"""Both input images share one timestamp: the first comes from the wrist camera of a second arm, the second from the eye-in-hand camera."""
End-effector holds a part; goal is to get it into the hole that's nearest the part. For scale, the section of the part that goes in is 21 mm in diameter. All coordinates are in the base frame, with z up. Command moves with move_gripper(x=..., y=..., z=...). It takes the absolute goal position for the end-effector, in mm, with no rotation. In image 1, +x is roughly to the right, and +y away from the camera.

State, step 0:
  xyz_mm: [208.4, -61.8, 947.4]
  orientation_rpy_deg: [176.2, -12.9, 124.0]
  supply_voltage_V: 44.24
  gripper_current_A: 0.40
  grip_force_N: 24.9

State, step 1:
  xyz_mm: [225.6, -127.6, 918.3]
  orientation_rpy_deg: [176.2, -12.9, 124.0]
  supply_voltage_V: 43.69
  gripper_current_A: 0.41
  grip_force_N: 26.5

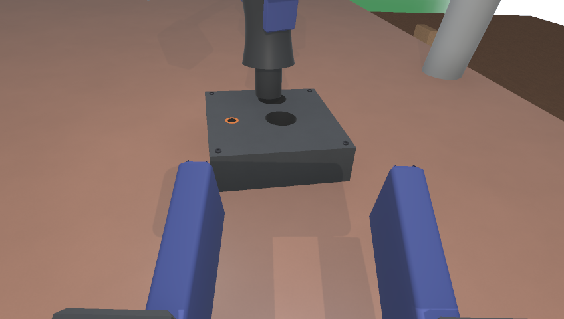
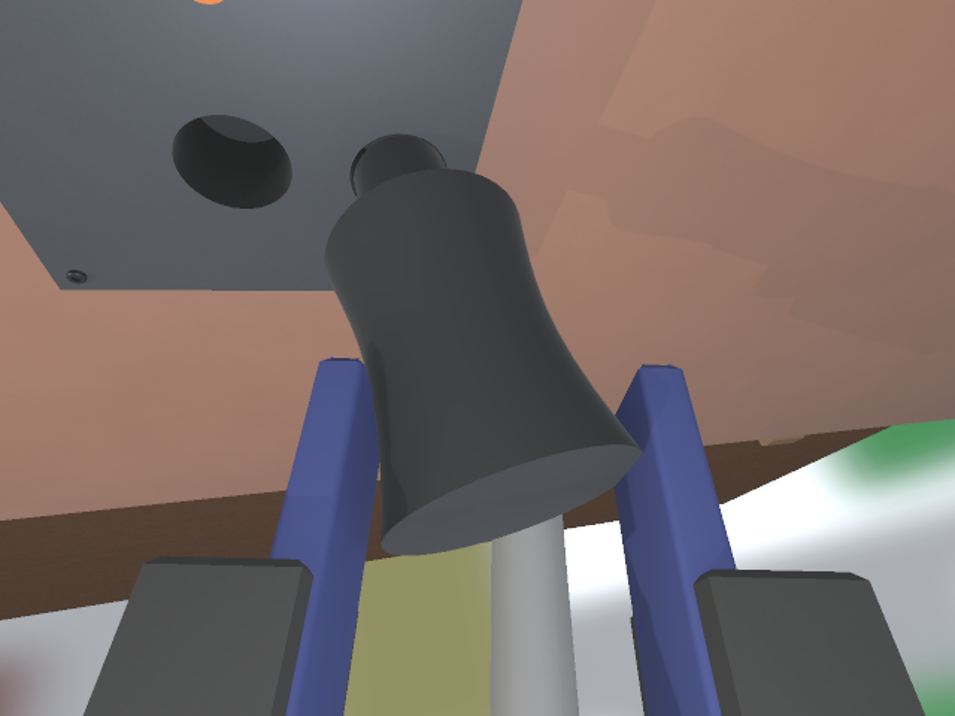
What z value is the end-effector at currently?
918.3 mm
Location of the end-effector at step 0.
[208.4, -61.8, 947.4]
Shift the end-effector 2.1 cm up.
move_gripper(x=225.6, y=-127.6, z=939.3)
